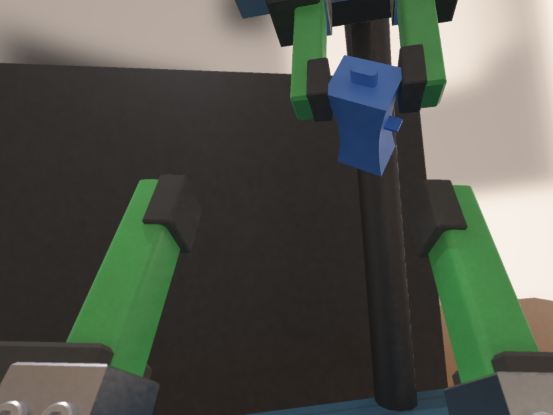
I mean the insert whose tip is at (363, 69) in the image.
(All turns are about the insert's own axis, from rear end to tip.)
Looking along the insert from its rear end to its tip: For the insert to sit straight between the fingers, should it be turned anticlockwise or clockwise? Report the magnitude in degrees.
clockwise, 25°

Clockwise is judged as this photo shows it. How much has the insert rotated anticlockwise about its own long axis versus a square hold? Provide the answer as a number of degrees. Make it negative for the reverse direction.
-25

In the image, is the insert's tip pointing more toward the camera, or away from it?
toward
